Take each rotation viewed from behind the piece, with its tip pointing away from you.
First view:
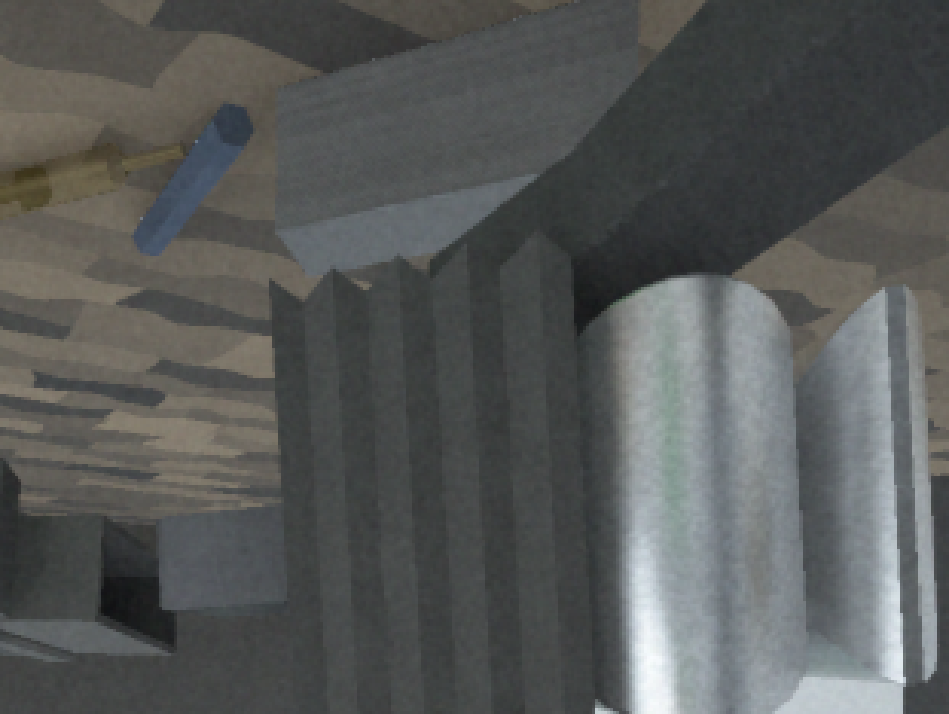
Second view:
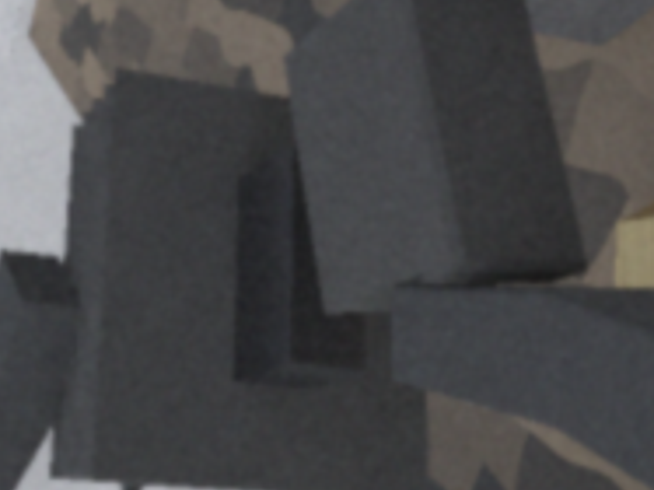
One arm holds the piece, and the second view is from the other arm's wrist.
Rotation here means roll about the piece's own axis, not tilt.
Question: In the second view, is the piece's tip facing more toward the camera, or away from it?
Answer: toward

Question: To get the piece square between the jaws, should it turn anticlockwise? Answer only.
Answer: no
